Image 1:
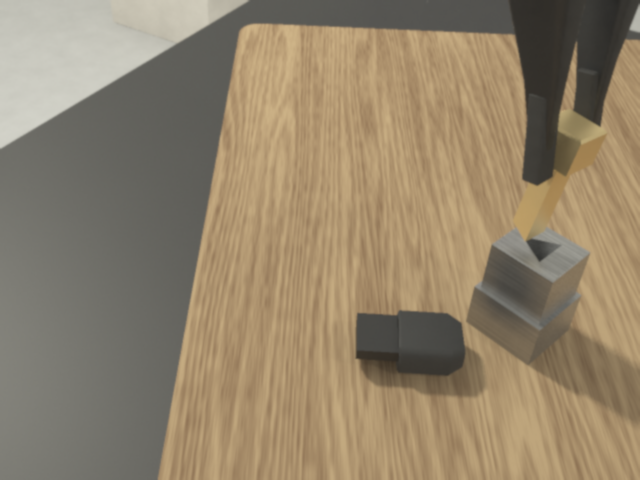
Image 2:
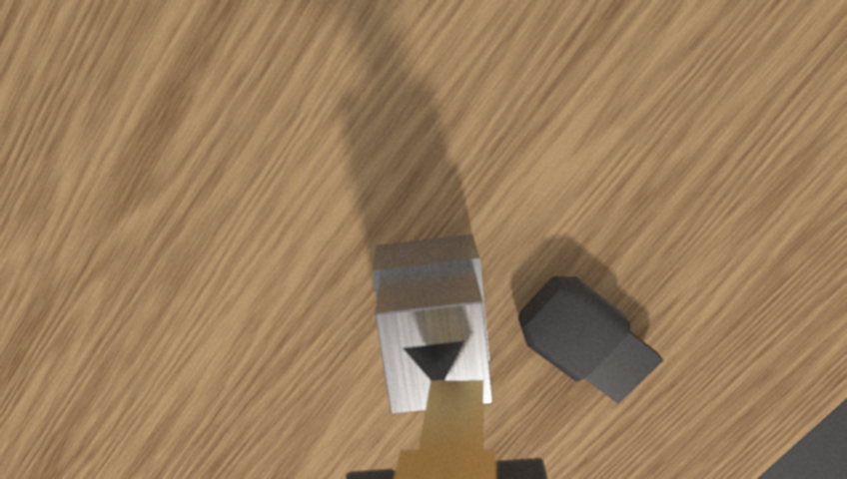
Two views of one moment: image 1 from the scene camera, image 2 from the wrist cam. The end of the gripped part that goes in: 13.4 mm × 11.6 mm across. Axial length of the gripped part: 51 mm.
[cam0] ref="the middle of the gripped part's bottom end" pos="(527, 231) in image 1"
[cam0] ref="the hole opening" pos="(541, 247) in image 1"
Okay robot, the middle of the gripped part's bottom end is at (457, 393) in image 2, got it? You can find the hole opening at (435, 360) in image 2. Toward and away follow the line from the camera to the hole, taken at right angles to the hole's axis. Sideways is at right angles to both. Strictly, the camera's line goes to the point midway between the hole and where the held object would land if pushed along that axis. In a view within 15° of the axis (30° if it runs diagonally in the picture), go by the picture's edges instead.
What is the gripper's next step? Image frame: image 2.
Swing the gripped part's back end 6° right and 4° away from the camera, pivoting on its tip. Turn it 3° counterclockwise, as seen from its back end. Shift the gripped part 4.8 mm left and 5.7 mm toward the camera. Then guide it straight in.
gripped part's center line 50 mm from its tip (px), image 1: (573, 127)
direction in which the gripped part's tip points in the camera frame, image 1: [-0.17, 0.76, 0.63]
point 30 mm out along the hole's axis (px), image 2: (440, 433)
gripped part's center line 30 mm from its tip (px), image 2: (451, 469)
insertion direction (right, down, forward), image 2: [-0.02, -0.33, 0.94]
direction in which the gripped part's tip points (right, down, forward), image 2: [0.10, -0.27, 0.96]
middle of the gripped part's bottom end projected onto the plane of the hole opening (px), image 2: (455, 377)
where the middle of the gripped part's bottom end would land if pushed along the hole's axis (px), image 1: (523, 245)
